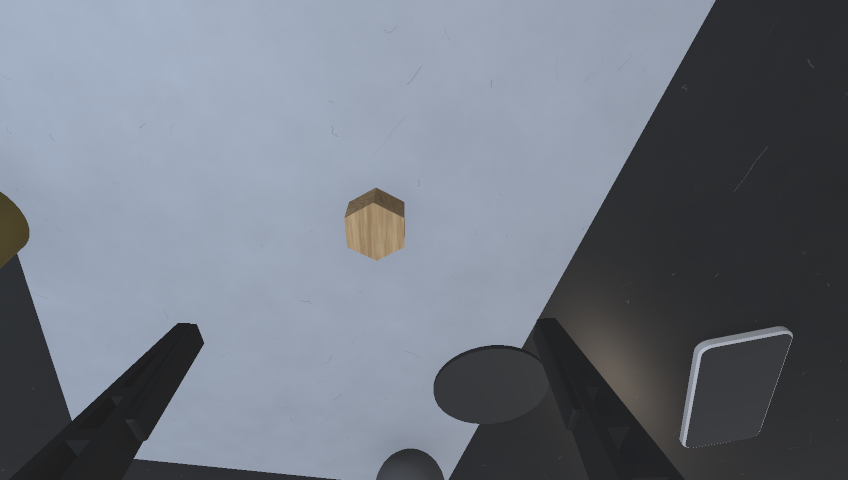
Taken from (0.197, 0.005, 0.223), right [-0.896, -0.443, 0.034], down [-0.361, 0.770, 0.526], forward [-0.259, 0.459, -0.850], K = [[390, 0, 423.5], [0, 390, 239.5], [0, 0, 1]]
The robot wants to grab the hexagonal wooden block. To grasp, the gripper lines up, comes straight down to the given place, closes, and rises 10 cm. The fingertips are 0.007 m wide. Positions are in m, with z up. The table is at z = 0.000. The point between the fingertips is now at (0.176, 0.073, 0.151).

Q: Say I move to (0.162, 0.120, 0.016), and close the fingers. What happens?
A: It's held firmly, and lifts cleanly.

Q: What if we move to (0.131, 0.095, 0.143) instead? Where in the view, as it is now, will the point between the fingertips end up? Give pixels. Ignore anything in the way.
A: (473, 400)

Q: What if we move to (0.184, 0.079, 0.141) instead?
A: (336, 308)

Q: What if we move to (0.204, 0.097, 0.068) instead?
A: (305, 211)

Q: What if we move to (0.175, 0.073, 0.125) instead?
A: (378, 270)
